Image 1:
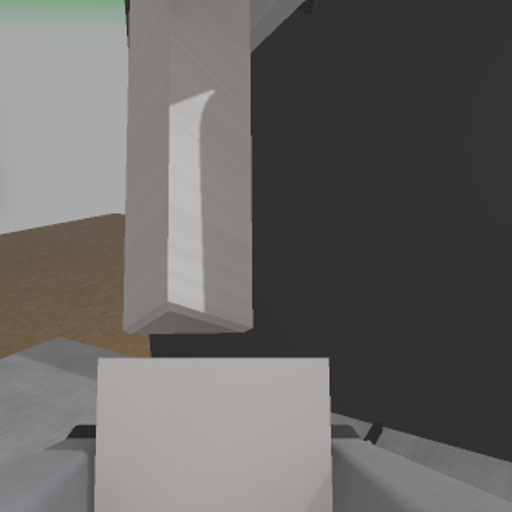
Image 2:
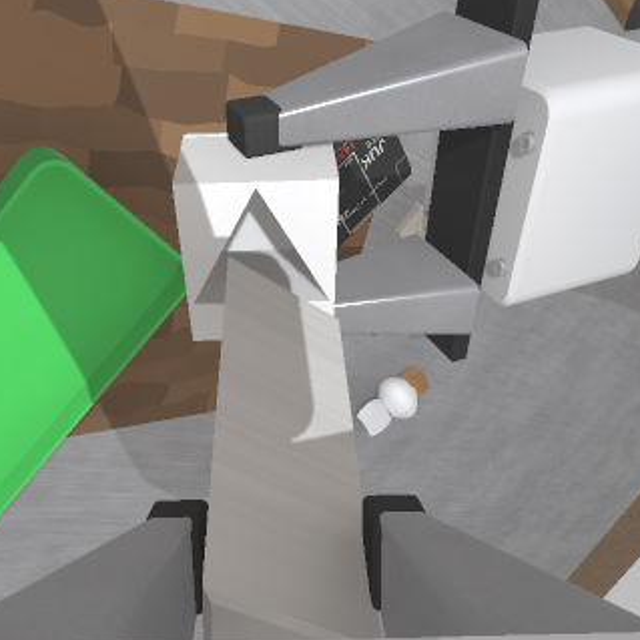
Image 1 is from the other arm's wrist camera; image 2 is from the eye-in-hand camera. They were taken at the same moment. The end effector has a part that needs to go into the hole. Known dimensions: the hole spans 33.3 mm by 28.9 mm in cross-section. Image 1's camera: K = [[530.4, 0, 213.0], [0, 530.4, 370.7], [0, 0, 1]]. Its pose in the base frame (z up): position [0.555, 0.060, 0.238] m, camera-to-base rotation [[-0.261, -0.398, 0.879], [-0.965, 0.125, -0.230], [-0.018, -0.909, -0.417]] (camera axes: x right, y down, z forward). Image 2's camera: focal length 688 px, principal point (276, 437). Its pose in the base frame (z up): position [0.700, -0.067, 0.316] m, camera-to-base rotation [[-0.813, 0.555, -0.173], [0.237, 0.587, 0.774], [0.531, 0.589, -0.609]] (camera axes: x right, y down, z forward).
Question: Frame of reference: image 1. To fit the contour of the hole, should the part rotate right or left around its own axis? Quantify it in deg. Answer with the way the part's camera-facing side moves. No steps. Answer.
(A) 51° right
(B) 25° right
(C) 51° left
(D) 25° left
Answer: D

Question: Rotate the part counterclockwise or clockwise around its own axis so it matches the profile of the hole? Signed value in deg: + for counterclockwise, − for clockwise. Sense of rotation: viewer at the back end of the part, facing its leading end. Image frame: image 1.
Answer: -25

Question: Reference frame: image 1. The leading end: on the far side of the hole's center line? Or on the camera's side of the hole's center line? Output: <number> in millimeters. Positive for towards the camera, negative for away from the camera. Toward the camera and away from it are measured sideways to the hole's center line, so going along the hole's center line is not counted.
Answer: 1

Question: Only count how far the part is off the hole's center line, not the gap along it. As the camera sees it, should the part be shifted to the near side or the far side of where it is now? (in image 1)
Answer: the far side

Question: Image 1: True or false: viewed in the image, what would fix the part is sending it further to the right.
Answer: True

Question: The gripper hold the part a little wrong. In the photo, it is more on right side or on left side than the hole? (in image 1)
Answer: Left side
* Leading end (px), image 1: (181, 326)
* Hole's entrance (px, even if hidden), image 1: (213, 370)
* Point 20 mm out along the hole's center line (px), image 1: (213, 277)
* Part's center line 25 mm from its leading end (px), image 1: (182, 213)
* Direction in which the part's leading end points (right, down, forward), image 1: [0.00, 0.99, -0.12]
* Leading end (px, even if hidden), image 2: (264, 313)
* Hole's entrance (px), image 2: (259, 267)
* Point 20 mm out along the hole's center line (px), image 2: (258, 315)
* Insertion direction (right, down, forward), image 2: [-0.01, -0.69, 0.72]
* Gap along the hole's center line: 9 mm
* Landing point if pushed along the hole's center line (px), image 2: (264, 292)
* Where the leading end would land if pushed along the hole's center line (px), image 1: (181, 369)

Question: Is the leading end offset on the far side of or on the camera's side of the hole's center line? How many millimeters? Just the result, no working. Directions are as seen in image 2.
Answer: 7 mm to the far side
